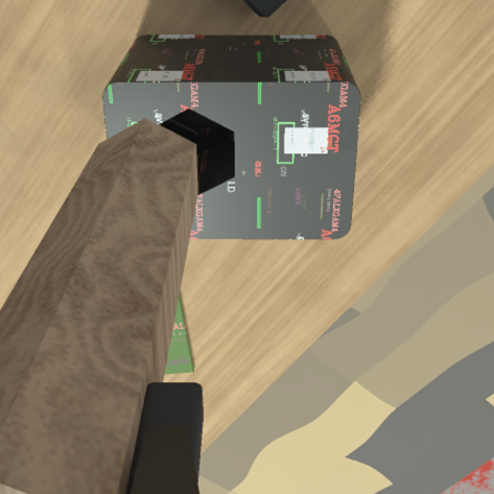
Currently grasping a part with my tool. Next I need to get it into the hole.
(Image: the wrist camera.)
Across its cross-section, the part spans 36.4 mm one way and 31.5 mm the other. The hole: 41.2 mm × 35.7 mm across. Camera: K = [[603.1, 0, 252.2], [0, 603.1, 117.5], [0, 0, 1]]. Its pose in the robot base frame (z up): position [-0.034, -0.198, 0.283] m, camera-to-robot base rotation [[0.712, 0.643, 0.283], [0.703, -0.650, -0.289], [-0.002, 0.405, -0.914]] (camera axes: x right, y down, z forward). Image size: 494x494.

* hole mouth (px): (190, 154)
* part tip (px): (149, 169)
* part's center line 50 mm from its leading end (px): (115, 260)
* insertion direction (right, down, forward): [0.00, -0.40, 0.91]
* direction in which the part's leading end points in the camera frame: [0.01, -0.37, 0.93]
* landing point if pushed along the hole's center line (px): (166, 115)
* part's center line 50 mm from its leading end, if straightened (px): (117, 265)

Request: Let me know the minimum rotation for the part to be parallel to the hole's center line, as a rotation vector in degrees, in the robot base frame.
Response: [1, 2, 0]

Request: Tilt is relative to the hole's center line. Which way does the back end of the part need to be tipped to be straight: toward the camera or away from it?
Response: The back end needs to be tipped away from the camera.

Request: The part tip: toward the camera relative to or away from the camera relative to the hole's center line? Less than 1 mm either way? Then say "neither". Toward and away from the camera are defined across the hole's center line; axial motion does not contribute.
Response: toward

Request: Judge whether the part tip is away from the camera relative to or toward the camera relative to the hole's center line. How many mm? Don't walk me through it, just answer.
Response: toward, 14.5 mm

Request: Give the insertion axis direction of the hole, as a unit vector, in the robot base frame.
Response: [0.00, 0.00, -1.00]

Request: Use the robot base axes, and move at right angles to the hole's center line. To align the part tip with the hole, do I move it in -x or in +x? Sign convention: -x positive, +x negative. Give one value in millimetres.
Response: -18.6

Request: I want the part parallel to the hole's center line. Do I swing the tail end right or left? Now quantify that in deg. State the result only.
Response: right, 1 degree

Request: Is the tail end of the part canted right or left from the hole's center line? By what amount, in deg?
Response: left, 1 degree
